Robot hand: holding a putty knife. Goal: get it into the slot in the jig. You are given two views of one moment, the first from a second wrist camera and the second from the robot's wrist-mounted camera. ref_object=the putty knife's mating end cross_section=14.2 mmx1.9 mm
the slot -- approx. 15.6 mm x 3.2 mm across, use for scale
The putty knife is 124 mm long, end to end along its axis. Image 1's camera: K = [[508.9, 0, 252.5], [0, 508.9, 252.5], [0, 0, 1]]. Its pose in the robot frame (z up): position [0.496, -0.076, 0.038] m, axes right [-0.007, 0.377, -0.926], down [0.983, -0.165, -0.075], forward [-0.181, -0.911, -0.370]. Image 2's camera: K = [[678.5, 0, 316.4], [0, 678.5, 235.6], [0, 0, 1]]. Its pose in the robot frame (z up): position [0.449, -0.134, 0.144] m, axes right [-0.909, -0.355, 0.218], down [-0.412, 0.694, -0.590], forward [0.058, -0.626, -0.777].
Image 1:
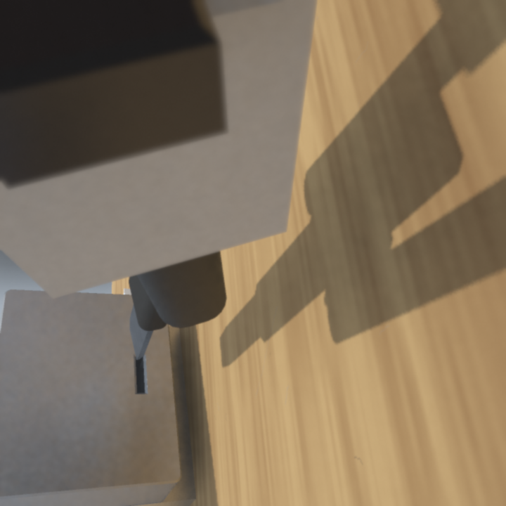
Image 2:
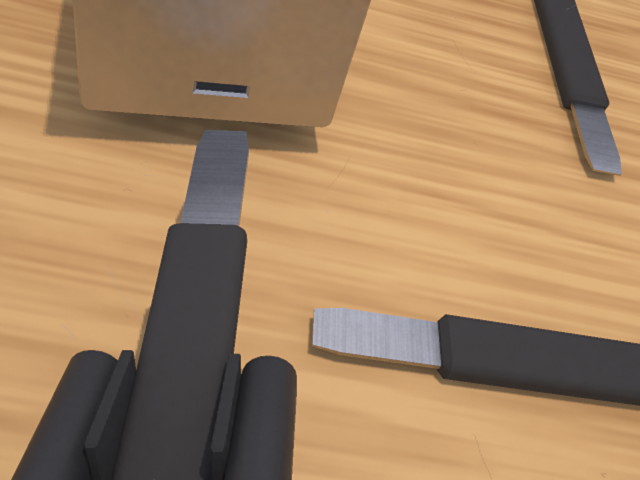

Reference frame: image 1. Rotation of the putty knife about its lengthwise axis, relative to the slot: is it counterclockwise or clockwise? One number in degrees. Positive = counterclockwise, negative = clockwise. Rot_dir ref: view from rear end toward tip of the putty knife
11
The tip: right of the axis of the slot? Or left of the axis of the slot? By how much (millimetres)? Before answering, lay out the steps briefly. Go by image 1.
Tip at [134, 344], slot at [140, 373]
Gap along the axis ≈ 24.7 mm
Pushed straight in, it lands at [123, 374]
Its miss has a component of 15.2 px left
Scale that way ≈ 2.55 px/mm
Offset = 15.2 / 2.55 = 6.0 mm
Answer: Left, 6.0 mm
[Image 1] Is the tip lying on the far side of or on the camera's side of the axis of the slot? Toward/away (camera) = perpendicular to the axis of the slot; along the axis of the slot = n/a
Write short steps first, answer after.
Image 1: tip at [134, 344], slot at [140, 373]
Image 2: tip at [226, 132], slot at [221, 89]
Let g be the gap along the axis, d the offset away from image 1's camera, and s the offset to the right in image 1
s ≈ -6.0 mm
In image 1 it looks 8.7 mm out along the axis: 0.46 g + 0.89 d + 0.03 s = 8.7
In image 2 it looks 11.6 mm out along the axis: 0.67 g + 0.36 d + 0.65 s = 11.6
Solving: g = 24.6 mm, d = -2.7 mm
Answer: Camera's side
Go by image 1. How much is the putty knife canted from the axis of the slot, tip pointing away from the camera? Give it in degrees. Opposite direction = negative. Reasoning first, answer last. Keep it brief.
Tip at [134, 344]
30 mm back along its center line: [144, 312]
If it were straight, that would be at [150, 298]
The difference has a component of 13.9 px towards the camera
At about 2.68 px/mm, that's 13.9 / 2.68 = 5.2 mm
Its rear end leans asin(5.2 / 30) = 10° that way, so its tip points away from the camera
Answer: 10
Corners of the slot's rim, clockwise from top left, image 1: [135, 355], [143, 355], [145, 391], [137, 392]
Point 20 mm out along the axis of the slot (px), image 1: [150, 349]
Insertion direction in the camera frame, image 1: [-0.34, 0.61, 0.72]
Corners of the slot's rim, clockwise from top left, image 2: [196, 83], [247, 87], [246, 95], [195, 91]
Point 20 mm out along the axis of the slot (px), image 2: [224, 136]
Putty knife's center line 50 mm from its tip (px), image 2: [201, 272]
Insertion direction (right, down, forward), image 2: [-0.12, -0.81, 0.58]
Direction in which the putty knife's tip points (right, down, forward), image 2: [0.02, -0.75, 0.66]
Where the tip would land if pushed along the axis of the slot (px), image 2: [222, 73]
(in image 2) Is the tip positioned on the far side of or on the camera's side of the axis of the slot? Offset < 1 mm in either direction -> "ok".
Camera's side
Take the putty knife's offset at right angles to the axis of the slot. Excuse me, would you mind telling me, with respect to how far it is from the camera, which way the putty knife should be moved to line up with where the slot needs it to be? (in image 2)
Farther from the camera
